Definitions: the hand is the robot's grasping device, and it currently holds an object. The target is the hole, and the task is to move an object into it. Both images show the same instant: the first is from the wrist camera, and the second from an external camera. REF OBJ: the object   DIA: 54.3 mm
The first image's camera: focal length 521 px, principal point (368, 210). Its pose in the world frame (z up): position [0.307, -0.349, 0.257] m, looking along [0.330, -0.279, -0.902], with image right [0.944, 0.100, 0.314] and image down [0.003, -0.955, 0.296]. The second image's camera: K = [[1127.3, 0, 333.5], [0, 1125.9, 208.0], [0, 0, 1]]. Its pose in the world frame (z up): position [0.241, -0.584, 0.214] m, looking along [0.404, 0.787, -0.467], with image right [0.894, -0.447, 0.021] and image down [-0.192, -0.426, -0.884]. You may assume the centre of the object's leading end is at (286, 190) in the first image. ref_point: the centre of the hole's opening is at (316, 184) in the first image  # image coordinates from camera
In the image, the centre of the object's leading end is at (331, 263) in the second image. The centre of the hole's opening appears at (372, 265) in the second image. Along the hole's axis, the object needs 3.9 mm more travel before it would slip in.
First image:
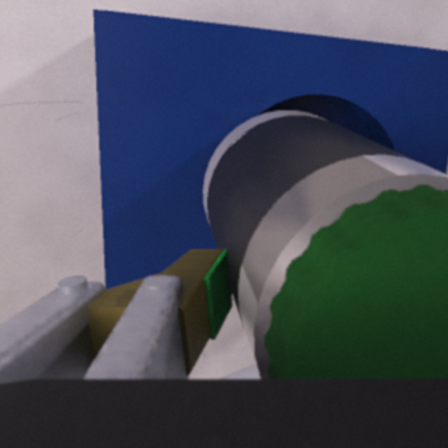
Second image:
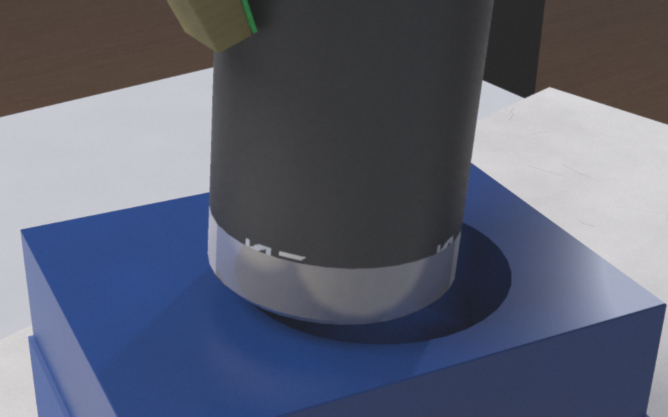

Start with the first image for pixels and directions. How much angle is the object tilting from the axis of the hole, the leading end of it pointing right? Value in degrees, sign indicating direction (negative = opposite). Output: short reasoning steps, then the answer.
Leading end at (286, 190)
50 mm back along its center line: (332, 241)
If it were straight, that would be at (320, 242)
The difference has a component of 12.4 px right
At about 3.88 px/mm, that's 12.4 / 3.88 = 3.2 mm
Its tail end leans asin(3.2 / 50) = 4° that way, so its leading end points left
Final answer: -4
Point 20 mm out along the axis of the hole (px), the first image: (330, 200)
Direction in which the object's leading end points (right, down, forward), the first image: [-0.37, -0.29, 0.88]
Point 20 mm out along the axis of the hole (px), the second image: (376, 186)
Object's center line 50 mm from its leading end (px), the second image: (350, 46)
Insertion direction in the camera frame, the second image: [-0.02, 0.88, 0.47]
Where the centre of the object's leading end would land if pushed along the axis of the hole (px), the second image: (331, 278)
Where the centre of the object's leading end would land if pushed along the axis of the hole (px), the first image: (284, 187)
